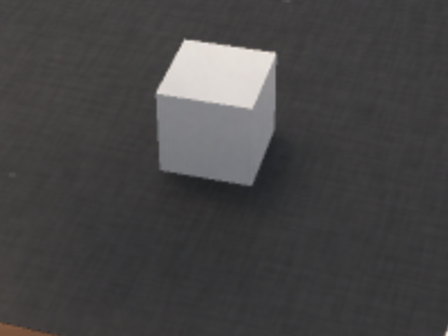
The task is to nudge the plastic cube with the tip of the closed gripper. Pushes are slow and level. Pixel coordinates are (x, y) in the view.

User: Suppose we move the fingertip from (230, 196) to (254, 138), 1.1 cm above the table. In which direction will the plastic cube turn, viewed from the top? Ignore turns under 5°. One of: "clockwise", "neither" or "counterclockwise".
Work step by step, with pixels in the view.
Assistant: In the view, it goes mostly up.
The center of mass is at (217, 112). Projected to the push's height, it's at (218, 129).
The push's line passes right of the center of mass.
Pushing up, right of the center of mass, turns it counterclockwise.
Answer: counterclockwise
